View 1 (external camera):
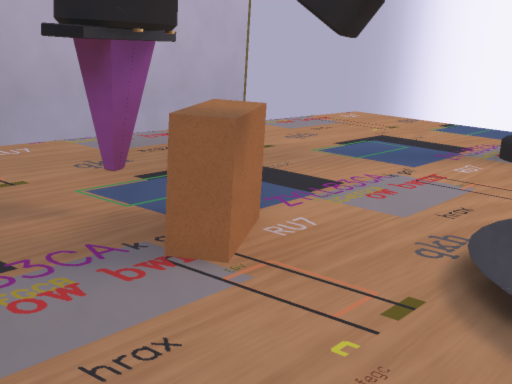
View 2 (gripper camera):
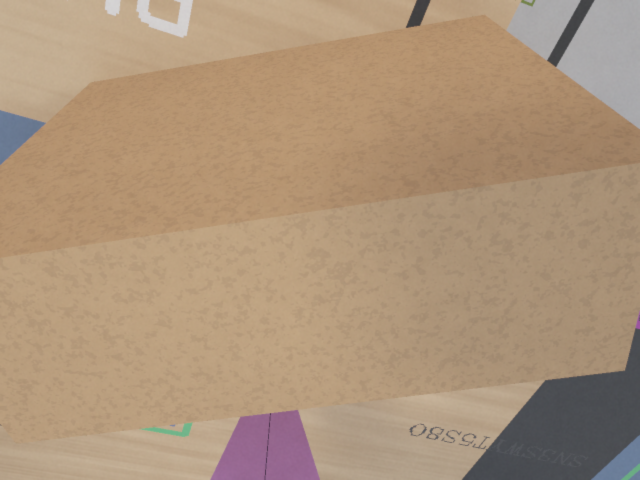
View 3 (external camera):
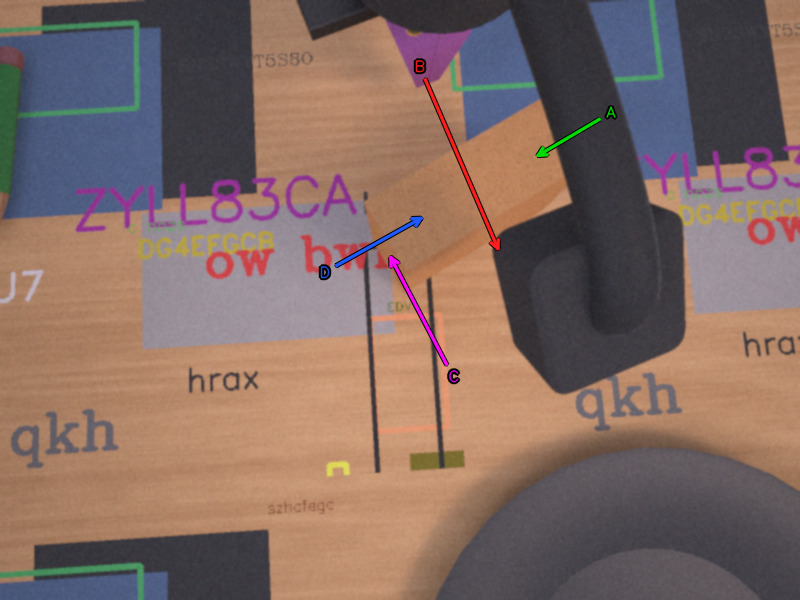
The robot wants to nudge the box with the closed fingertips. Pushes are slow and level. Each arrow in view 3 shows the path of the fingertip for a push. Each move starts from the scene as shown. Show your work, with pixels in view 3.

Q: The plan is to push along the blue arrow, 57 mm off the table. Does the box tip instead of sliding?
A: Center of mass: (467, 206)
Path: (336, 265) to (420, 218)
The push is 57 mm up, and the edge of the base is 41 mm past the center of mass.
Tipping takes table friction over about 0.7, and most tables have less.
Answer: No

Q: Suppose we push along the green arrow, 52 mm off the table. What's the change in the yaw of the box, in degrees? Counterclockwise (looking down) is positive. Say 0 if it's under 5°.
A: Center of mass: (467, 206)
Path: (599, 119) to (538, 155)
Looking along the push, its line passes 1 mm left of the center of mass.
That leaves almost no lever to turn it.
Answer: 0
